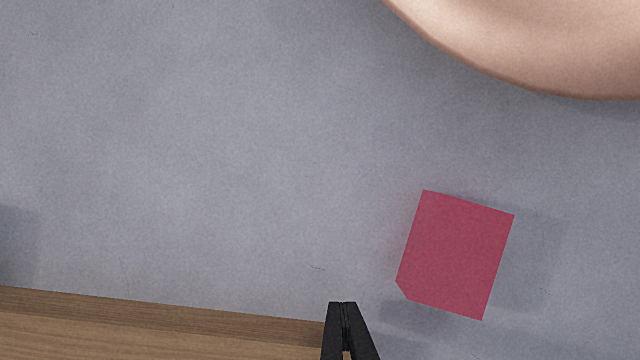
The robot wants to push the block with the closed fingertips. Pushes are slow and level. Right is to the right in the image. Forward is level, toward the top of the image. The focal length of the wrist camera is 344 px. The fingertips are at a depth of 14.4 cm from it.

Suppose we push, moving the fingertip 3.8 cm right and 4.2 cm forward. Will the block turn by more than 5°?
Yes
